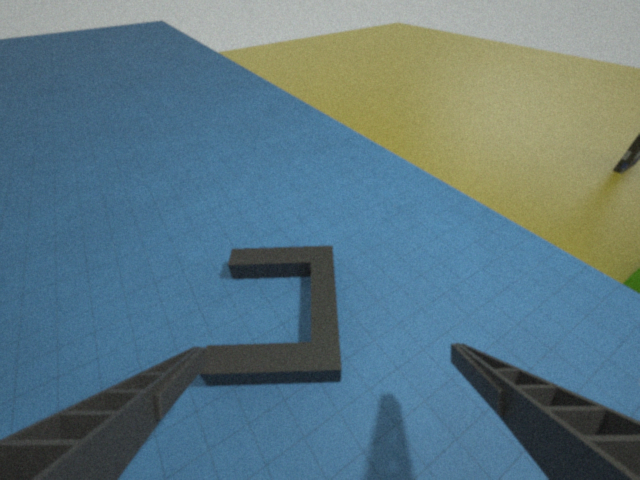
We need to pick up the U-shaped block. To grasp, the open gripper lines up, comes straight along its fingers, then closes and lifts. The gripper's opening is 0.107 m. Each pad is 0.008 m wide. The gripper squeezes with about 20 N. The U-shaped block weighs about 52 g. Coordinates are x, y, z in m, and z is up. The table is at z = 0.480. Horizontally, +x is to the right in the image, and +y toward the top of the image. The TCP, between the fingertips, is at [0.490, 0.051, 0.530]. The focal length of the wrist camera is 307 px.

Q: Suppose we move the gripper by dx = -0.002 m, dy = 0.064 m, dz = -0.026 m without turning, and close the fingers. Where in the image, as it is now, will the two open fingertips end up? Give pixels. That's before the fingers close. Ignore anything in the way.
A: [241, 278] and [406, 276]

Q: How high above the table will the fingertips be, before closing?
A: 0.024 m

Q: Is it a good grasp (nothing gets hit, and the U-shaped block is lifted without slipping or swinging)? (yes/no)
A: no
